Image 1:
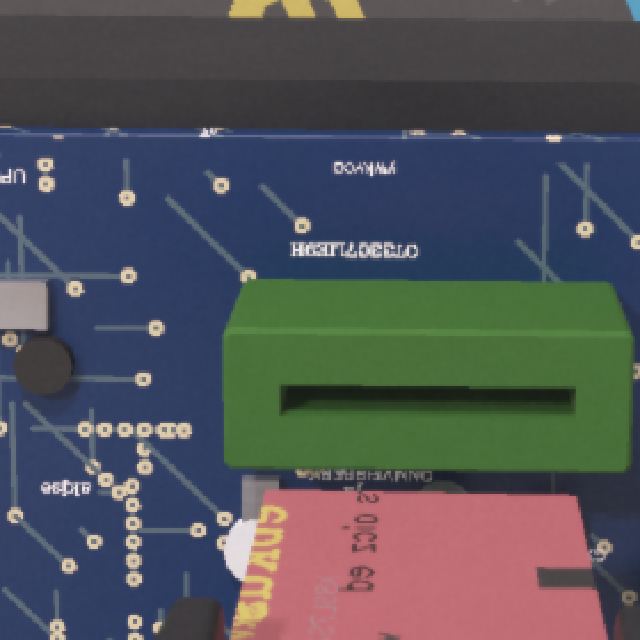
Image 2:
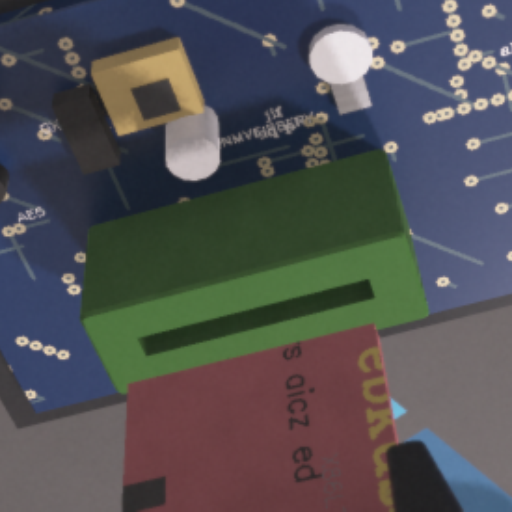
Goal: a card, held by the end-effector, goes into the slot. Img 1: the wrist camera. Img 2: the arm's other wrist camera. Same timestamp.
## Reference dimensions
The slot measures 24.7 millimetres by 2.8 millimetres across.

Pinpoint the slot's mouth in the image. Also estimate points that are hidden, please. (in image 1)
[428, 402]

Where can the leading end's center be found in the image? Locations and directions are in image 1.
[420, 504]

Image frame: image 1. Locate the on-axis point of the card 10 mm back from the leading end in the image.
[419, 567]

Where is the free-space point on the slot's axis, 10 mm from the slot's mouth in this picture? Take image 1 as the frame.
[427, 451]

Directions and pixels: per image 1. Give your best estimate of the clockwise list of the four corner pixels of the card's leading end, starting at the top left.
[265, 488], [575, 494], [575, 520], [265, 514]

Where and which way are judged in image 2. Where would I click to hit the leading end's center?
[252, 359]

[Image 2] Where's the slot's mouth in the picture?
[255, 318]

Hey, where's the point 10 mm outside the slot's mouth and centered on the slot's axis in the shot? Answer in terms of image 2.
[260, 393]

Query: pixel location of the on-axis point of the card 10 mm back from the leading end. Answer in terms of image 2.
[258, 445]

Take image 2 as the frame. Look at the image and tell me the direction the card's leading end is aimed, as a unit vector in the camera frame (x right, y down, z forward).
[-0.05, -0.51, 0.86]

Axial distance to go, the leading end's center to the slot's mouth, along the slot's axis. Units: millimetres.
9.8 mm

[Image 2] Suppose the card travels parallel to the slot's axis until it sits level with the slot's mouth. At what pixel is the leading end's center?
[248, 286]

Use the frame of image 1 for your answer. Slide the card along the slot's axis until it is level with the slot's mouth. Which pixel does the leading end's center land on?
[421, 452]

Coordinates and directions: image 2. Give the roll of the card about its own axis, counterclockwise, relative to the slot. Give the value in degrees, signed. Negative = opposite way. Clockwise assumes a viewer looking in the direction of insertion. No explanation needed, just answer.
0

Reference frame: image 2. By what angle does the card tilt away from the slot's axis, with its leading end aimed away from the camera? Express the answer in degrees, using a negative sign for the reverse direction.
0

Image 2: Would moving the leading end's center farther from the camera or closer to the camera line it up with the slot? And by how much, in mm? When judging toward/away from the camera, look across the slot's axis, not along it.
4.4 mm farther

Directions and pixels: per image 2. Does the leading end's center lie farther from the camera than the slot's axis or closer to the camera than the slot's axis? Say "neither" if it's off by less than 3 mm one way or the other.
closer

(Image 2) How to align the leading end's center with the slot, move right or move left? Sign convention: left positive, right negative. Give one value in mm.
-0.5

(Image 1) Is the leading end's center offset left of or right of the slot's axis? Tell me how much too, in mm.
0.6 mm left
